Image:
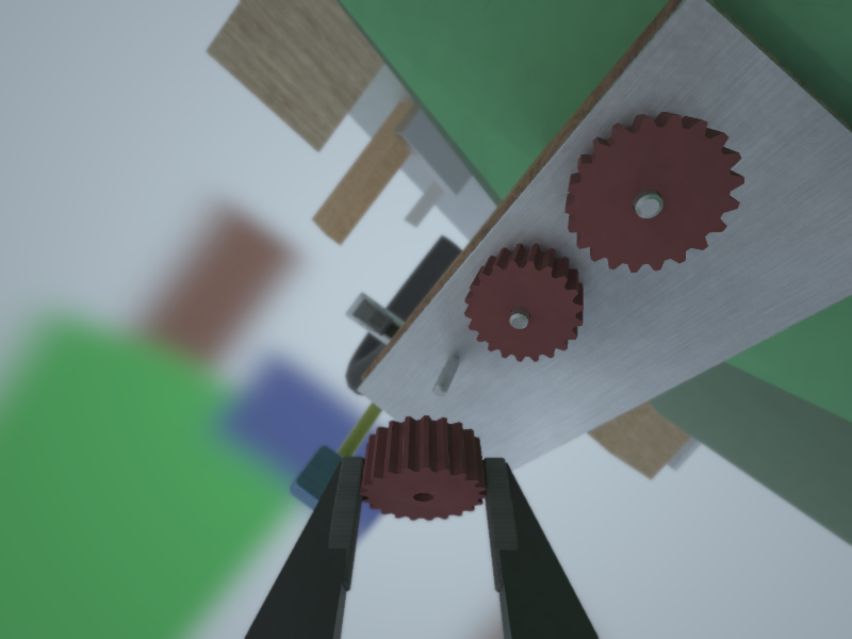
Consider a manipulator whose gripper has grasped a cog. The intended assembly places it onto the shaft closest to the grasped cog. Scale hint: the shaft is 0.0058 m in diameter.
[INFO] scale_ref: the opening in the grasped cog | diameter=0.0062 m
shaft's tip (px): (438, 392)
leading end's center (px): (423, 447)
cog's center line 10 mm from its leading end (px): (423, 477)
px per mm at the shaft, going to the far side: 1.8
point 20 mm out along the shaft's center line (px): (420, 430)
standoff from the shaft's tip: 26 mm
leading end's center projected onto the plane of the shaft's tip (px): (447, 395)

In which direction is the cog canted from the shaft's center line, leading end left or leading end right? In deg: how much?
22° left

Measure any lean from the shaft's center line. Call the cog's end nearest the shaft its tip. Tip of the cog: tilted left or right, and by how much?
Left by 22°

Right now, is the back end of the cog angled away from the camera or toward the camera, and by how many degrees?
Away from the camera, 4 degrees

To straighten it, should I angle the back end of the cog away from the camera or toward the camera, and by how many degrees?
Toward the camera, 4 degrees
